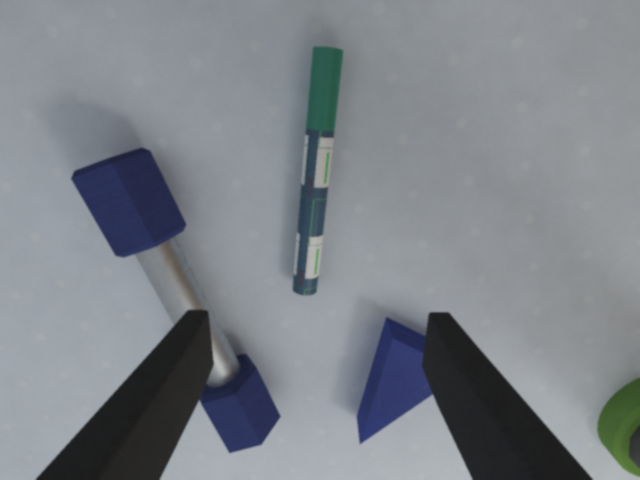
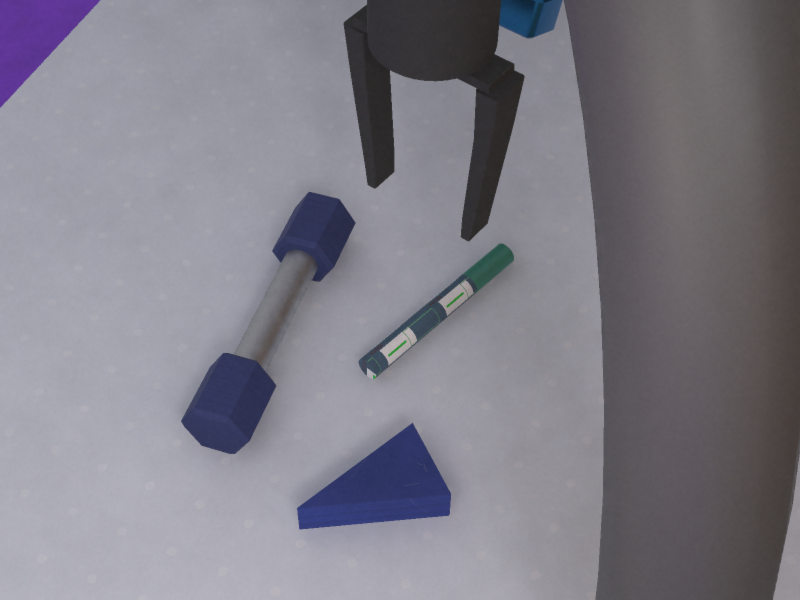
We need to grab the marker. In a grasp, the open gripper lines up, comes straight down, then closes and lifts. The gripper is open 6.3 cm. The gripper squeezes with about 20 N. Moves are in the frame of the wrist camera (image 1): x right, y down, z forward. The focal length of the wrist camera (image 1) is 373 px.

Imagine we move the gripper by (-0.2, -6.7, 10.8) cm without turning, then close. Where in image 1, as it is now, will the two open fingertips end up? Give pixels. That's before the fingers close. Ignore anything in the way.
(261, 175) and (369, 176)

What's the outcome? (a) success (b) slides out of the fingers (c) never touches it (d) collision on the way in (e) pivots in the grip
a
